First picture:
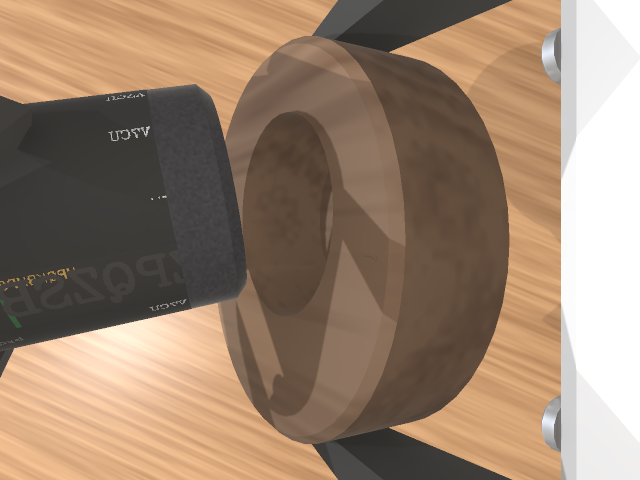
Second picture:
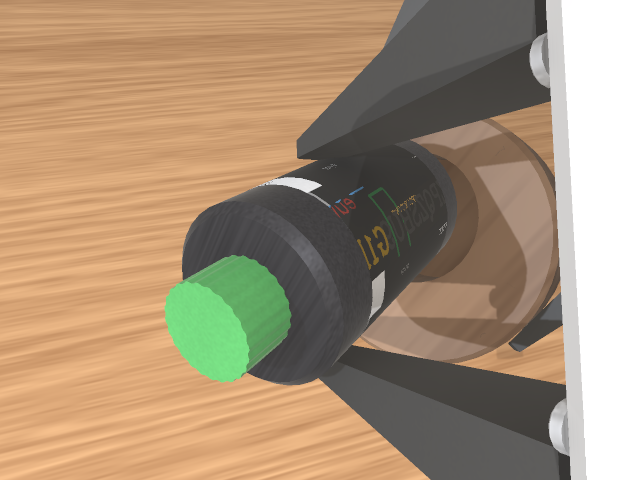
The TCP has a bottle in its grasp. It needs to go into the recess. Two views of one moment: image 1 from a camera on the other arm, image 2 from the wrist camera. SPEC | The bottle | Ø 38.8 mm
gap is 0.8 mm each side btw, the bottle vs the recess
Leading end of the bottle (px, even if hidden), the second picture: [393, 201]
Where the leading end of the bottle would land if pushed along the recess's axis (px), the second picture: [409, 203]
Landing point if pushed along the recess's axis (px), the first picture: [285, 195]
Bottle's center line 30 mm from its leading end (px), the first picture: [49, 222]
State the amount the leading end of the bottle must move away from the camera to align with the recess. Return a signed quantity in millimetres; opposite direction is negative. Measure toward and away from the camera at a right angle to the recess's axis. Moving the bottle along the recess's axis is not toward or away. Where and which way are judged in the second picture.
-1.5
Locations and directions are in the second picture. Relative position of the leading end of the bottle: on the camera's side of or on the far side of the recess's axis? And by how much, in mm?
Far side, 1.5 mm
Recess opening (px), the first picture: [279, 215]
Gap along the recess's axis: 12.2 mm
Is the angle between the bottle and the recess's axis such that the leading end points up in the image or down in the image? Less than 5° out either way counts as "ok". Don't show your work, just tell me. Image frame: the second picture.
Up
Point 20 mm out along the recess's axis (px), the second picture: [385, 216]
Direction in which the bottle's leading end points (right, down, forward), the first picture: [0.95, -0.19, 0.24]
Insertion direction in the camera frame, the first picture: [0.86, 0.00, 0.50]
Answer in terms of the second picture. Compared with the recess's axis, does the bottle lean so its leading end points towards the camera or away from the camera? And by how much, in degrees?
0°
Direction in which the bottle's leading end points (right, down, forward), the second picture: [0.52, -0.35, 0.78]
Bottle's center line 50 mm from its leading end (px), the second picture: [297, 268]
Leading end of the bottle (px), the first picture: [225, 192]
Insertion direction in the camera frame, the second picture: [0.53, -0.02, 0.85]
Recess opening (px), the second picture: [412, 217]
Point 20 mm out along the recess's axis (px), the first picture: [179, 212]
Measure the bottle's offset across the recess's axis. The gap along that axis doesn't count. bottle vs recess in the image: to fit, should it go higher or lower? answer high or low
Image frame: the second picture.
low
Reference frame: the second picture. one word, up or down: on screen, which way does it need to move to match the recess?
down
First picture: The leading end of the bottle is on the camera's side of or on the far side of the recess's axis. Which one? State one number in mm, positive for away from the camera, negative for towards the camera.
-2.3
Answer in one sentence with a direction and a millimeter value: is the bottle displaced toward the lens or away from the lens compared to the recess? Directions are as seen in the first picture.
It is displaced 2.3 mm toward the lens.
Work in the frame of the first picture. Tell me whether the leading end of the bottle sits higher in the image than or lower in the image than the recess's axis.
Higher
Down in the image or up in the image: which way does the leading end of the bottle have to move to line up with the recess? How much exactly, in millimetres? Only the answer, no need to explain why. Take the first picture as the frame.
Down, 3.9 mm
